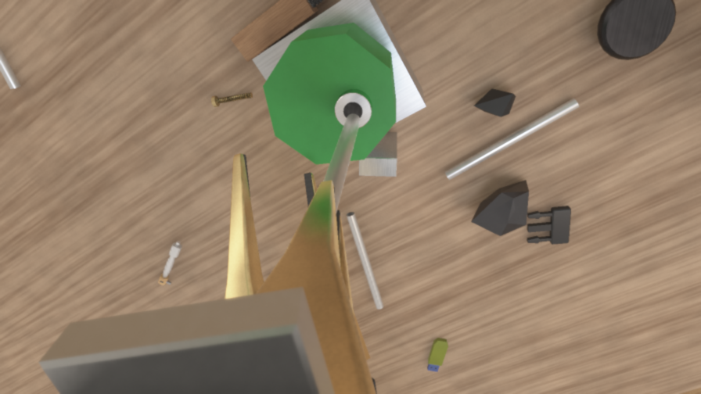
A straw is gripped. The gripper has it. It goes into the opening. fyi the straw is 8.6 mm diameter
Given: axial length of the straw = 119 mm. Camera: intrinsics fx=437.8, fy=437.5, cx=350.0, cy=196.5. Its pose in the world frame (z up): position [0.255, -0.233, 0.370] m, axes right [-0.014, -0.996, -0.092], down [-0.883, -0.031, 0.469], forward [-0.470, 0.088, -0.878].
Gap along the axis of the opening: 2.0 mm
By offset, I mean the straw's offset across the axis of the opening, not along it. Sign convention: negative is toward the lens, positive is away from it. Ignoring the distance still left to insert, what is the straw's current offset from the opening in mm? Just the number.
4.8
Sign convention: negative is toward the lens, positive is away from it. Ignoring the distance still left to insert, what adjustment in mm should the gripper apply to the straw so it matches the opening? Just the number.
-4.8
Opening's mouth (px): [352, 111]
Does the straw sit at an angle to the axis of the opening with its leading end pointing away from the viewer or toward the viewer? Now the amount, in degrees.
Away, 2°
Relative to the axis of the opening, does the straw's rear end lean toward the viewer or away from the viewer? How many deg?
Toward, 2°
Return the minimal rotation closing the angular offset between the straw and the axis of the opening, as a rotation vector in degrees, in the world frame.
[0, -2, 0]
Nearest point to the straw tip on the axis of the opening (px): [352, 112]
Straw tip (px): [353, 120]
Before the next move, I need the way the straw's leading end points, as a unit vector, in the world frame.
[-0.03, 0.00, -1.00]
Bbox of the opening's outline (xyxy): [343, 101, 362, 120]
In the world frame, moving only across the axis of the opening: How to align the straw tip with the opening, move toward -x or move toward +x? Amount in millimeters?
+x, 5.1 mm
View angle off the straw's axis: 17°
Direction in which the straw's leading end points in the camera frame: [0.10, -0.44, 0.89]
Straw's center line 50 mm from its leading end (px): [344, 149]
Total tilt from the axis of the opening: 2°
